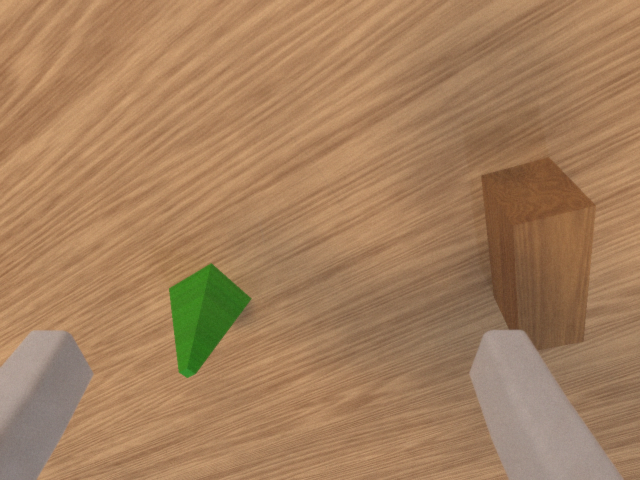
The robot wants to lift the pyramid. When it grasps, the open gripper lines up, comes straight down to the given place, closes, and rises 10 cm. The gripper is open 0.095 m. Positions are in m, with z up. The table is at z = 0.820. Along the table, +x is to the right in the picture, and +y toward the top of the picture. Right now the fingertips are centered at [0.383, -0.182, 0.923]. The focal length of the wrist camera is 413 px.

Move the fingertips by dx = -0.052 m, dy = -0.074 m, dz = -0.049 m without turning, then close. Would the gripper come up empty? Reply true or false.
true

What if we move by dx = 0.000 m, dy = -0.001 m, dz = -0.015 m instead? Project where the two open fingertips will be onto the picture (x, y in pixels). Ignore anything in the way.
[109, 312] and [459, 312]

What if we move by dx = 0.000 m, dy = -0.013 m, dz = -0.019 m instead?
[127, 329] and [447, 328]

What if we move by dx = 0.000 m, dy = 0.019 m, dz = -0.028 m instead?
[106, 225] and [460, 224]

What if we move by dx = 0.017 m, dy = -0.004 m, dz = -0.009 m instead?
[169, 336] and [527, 336]

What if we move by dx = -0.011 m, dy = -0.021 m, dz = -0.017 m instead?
[96, 351] and [406, 351]

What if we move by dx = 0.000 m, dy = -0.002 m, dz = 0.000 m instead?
[86, 361] and [473, 361]
